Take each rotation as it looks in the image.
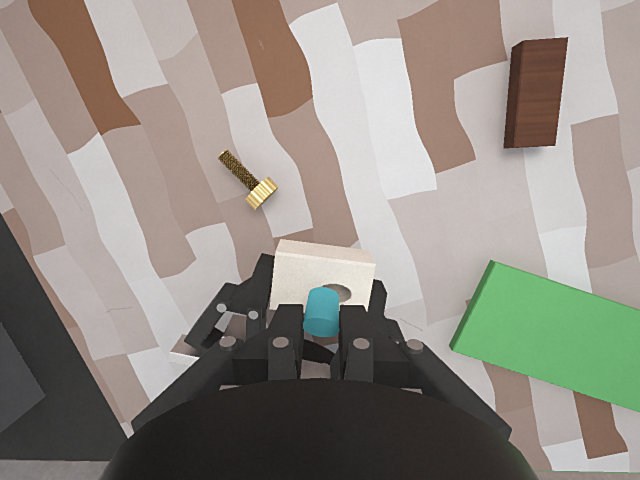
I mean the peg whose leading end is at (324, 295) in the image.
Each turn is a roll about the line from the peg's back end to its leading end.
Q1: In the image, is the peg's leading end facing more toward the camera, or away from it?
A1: away

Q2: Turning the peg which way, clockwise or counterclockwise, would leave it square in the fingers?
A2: counterclockwise

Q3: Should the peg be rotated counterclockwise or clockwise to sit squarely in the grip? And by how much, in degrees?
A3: 8.3° counterclockwise
